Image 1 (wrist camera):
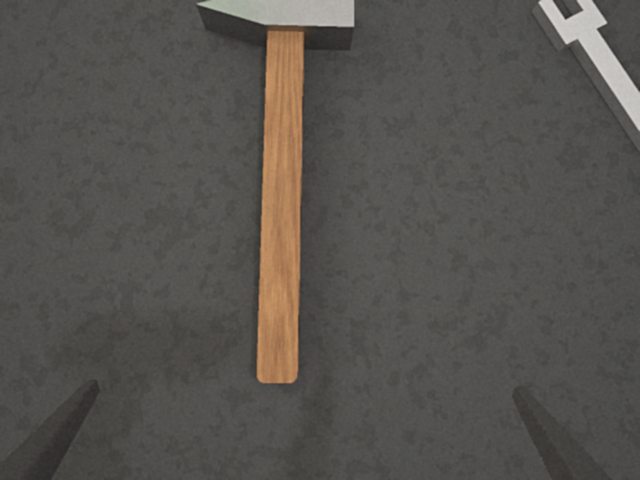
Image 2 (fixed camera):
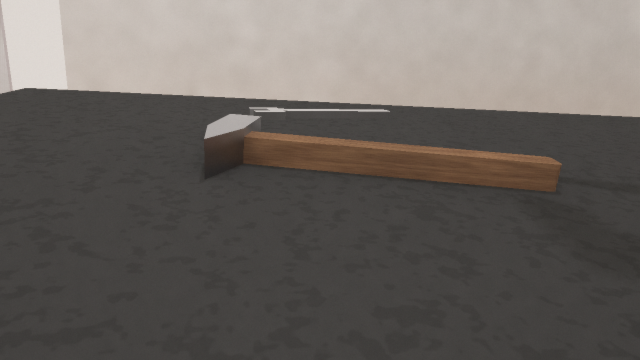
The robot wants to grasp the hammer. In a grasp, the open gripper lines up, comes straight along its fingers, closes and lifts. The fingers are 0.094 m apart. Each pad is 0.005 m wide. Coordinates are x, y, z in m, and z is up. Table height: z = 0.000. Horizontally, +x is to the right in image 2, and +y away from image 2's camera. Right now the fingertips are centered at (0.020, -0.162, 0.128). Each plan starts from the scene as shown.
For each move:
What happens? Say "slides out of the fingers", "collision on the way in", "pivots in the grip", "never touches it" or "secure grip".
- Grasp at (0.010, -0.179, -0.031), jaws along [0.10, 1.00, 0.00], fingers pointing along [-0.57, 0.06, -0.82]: collision on the way in
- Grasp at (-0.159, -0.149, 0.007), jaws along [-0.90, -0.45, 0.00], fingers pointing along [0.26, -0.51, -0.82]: secure grip
